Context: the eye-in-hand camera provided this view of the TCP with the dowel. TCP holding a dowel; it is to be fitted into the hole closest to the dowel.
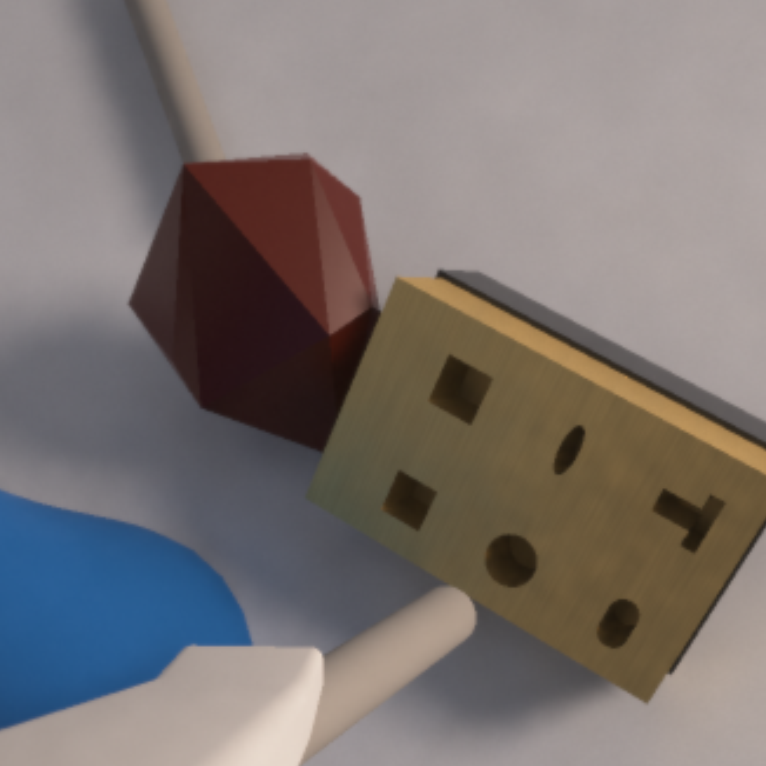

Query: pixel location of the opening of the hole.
[510, 560]
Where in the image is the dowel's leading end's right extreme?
[475, 618]
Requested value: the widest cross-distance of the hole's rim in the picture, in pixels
54
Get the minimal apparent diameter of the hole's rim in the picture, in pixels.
51
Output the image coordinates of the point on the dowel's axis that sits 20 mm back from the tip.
[402, 646]
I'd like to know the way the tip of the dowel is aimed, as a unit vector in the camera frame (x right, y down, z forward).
[0.42, -0.27, 0.87]
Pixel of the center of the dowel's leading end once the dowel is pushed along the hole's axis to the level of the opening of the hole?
[509, 569]
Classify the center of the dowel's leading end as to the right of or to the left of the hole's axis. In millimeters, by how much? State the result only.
0.2 mm left
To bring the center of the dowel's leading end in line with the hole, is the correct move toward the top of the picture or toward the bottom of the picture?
up
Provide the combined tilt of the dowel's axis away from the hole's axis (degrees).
1
